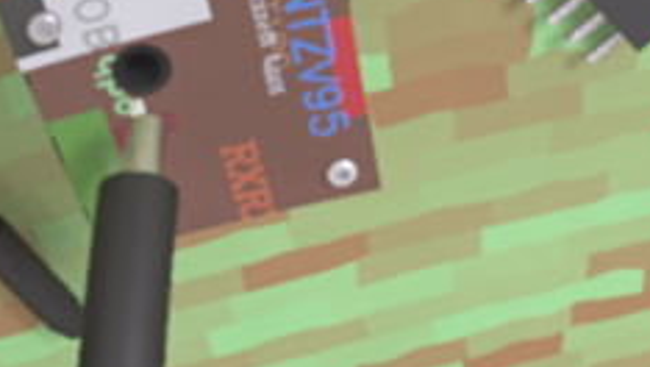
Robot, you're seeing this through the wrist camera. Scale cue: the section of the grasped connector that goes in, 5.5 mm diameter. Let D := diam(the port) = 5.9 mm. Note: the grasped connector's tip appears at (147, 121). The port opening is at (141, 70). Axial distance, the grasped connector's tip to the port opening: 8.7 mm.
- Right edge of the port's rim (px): (163, 70)
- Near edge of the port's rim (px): (143, 51)
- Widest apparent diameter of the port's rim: 43 px
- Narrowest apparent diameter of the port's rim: 36 px
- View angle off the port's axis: 32°
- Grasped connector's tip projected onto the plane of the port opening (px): (150, 86)
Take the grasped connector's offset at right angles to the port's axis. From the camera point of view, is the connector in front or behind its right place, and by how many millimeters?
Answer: Behind, 2.6 mm
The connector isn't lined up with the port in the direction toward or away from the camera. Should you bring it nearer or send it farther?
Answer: Nearer
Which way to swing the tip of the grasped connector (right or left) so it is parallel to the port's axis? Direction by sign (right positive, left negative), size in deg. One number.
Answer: -3
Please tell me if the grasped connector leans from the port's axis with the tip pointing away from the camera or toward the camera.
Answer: Toward
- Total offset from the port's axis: 0.29 cm
